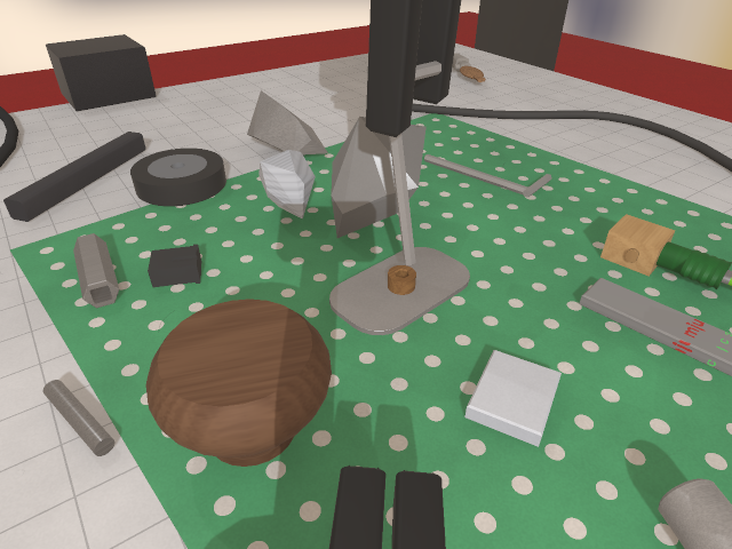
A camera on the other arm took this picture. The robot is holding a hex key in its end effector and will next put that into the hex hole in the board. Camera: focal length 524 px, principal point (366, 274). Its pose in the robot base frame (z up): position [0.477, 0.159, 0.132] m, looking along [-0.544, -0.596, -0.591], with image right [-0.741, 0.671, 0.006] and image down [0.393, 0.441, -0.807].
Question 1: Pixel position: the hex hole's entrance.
(402, 273)

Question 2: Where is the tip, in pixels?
(410, 263)

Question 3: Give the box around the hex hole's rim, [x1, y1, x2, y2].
[395, 269, 408, 277]

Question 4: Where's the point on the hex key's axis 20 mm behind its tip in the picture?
(404, 214)

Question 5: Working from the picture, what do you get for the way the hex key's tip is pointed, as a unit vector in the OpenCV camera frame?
[0.14, 0.89, 0.43]

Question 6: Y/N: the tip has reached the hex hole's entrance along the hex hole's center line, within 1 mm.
No

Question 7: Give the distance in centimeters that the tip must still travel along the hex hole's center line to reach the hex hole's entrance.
0.68 cm

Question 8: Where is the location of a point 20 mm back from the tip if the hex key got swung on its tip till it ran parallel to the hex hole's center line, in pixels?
(413, 218)

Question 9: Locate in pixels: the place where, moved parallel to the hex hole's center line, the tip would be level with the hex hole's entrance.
(409, 277)

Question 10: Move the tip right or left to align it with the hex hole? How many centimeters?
Left, 0.29 cm

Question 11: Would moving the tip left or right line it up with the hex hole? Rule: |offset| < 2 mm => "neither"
Left

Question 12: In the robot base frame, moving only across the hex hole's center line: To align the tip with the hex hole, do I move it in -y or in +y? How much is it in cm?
-y, 0.40 cm

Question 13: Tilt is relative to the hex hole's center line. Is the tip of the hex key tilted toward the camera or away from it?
toward

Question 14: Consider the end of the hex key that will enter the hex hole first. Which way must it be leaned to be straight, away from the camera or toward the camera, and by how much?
Away from the camera, 9°

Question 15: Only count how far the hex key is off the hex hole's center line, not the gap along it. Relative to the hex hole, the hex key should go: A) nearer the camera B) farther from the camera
B

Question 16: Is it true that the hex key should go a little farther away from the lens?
Yes

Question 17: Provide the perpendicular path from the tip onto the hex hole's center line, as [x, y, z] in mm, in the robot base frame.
[0.0, -4.0, 0.0]

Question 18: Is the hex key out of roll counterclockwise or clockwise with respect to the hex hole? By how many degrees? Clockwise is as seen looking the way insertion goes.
Unclear from this view: somewhere between 20° clockwise and 19° counterclockwise. I'd look again from closer, or from another side.

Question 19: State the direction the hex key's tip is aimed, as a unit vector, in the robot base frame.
[0.01, 0.23, -0.97]

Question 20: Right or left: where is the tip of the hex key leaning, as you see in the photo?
right

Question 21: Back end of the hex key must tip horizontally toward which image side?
Right

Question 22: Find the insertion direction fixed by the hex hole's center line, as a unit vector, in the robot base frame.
[0.00, 0.00, -1.00]

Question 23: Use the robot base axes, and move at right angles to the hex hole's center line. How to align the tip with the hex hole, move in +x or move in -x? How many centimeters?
0.00 cm
